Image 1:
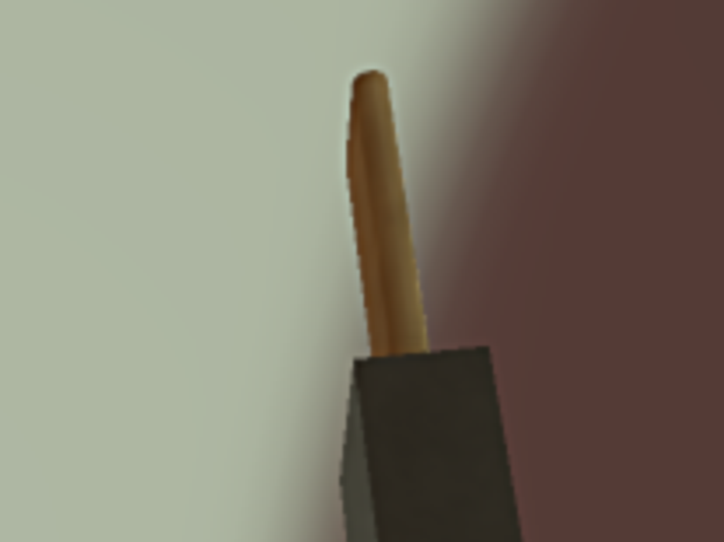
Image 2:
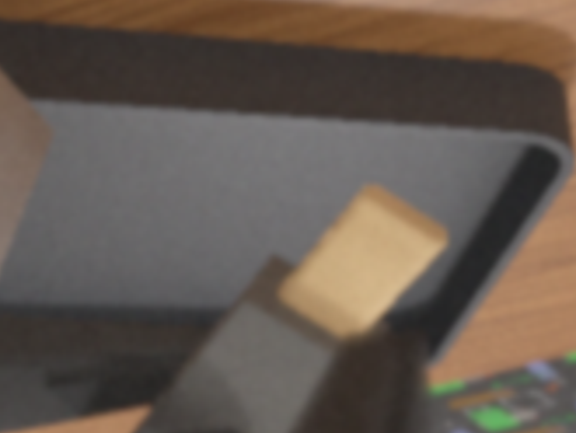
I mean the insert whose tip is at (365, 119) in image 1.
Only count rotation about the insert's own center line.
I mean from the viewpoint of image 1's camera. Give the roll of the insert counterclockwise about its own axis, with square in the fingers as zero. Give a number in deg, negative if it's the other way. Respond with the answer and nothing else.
13
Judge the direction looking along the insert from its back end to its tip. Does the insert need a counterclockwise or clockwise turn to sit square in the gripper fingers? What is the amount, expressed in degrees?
clockwise, 13°
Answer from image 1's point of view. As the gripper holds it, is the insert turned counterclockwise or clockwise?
counterclockwise
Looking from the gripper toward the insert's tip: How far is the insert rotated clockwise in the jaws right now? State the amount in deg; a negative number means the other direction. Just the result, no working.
-13
